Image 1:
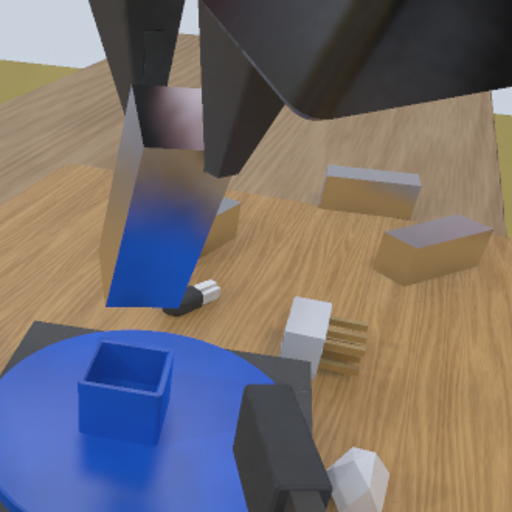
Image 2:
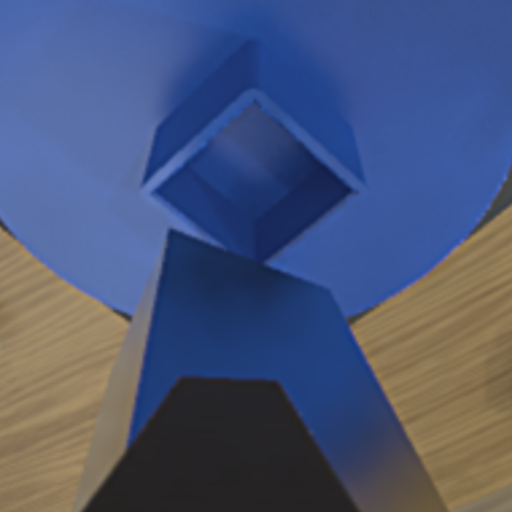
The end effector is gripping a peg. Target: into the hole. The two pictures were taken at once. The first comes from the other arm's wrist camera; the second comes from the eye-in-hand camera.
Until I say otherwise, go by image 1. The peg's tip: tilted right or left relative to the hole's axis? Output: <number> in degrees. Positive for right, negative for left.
-9
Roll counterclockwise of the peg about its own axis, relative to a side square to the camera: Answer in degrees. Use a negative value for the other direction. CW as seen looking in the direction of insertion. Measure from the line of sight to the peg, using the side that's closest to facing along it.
20
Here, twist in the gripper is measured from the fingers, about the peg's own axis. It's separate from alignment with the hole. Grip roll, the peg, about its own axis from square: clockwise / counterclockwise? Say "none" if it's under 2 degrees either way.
Clockwise
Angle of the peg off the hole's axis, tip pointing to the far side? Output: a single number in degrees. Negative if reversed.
20
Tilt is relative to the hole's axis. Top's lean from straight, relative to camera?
20° toward the camera.
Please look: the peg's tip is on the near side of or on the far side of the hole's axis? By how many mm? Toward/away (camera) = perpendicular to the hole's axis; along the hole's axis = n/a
Far side, 6.5 mm
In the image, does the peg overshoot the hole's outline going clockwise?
No.
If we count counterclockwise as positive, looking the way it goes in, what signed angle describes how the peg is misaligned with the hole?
21°
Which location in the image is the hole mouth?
[127, 364]
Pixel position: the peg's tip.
[137, 278]
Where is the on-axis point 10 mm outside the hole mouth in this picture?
[128, 343]
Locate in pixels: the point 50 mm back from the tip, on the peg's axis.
[169, 169]
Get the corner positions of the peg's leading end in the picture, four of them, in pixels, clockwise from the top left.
[98, 249], [167, 251], [178, 307], [105, 307]
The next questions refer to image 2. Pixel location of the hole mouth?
[253, 194]
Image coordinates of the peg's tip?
[217, 334]
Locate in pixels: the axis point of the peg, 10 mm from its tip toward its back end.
[219, 359]
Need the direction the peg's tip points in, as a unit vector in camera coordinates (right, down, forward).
[-0.08, -0.07, 0.99]
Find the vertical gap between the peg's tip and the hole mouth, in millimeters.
34.5 mm
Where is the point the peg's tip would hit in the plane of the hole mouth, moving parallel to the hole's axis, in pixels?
[225, 212]
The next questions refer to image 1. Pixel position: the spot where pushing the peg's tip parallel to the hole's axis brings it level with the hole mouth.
[133, 355]
